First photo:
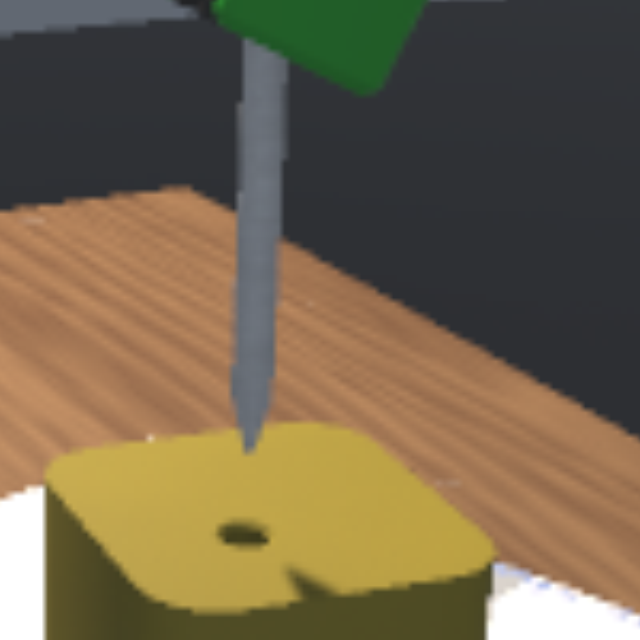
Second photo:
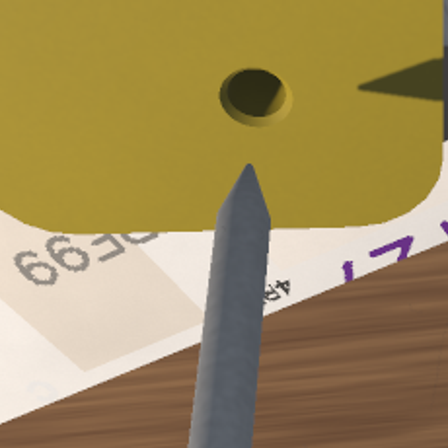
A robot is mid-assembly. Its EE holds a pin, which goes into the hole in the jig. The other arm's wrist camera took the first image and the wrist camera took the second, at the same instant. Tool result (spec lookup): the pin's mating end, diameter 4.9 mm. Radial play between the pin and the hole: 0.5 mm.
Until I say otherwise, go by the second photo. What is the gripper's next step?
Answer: It's lined up and straight, so push it straight in.
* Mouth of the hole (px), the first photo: x=245, y=534
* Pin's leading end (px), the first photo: x=249, y=454
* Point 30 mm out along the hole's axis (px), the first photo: x=256, y=296
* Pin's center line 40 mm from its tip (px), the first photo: x=262, y=125
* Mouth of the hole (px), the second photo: x=256, y=97
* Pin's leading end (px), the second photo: x=249, y=166
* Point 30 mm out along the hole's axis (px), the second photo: x=234, y=320
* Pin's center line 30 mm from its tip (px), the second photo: x=223, y=415
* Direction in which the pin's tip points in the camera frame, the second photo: [0.00, -0.78, 0.62]
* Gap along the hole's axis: 10.3 mm
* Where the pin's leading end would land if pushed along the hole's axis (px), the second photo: x=256, y=97
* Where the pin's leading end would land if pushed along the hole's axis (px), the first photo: x=245, y=534
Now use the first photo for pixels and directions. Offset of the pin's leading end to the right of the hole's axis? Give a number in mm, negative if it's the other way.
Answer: 0.0
